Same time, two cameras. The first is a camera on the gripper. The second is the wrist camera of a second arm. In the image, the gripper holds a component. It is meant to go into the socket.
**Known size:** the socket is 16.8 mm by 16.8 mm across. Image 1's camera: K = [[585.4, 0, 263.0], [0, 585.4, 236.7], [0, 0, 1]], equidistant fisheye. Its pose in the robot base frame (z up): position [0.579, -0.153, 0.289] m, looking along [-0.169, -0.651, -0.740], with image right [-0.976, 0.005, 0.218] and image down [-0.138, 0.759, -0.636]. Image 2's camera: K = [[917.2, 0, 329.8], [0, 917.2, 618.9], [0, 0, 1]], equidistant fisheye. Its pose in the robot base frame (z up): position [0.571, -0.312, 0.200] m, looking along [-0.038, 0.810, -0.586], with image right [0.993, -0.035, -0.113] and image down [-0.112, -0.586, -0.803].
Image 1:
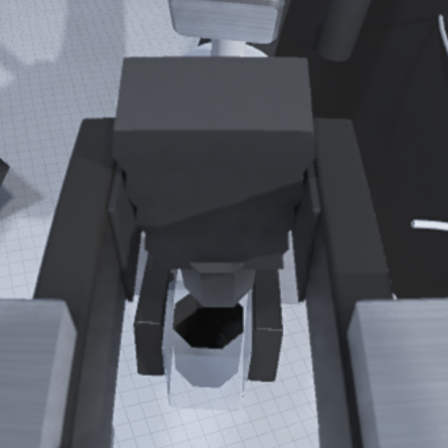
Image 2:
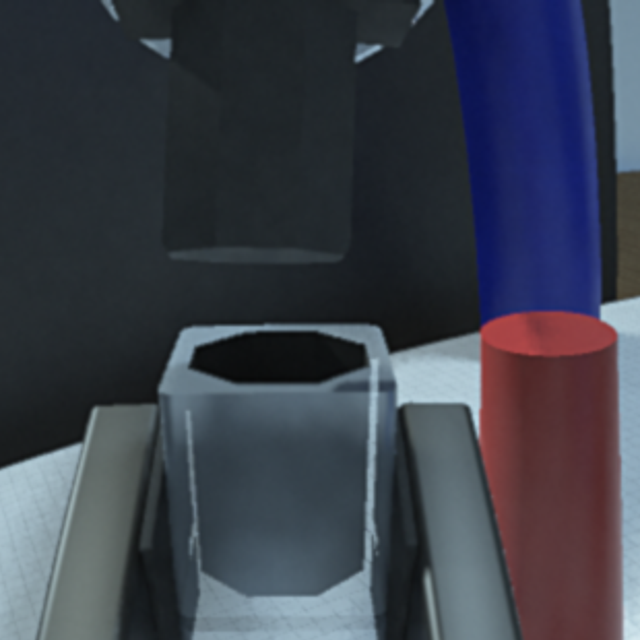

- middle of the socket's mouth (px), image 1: (208, 317)
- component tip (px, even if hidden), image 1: (218, 275)
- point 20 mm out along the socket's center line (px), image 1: (210, 268)
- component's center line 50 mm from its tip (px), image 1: (215, 169)
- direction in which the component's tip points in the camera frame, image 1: [-0.06, 0.38, 0.92]
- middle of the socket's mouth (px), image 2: (279, 355)
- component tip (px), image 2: (255, 256)
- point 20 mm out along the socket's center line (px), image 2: (278, 145)
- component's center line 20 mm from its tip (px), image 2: (263, 38)
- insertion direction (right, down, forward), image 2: [-0.01, 0.83, 0.56]
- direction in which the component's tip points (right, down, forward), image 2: [-0.03, 0.95, 0.30]
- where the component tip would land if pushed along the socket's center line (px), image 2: (258, 372)
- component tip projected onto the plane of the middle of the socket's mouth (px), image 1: (217, 300)

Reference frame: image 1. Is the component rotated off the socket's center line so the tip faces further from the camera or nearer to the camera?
further

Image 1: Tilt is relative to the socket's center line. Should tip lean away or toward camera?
toward

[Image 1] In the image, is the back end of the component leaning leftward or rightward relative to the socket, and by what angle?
Leftward, 2°

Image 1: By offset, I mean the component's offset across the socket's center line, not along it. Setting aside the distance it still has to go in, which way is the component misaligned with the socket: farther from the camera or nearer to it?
Farther

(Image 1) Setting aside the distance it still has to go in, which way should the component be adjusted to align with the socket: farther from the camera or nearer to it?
Nearer

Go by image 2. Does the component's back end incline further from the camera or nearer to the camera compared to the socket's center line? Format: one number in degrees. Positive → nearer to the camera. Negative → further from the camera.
-17

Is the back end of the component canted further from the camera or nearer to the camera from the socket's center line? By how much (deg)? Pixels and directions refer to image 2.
further, 17°
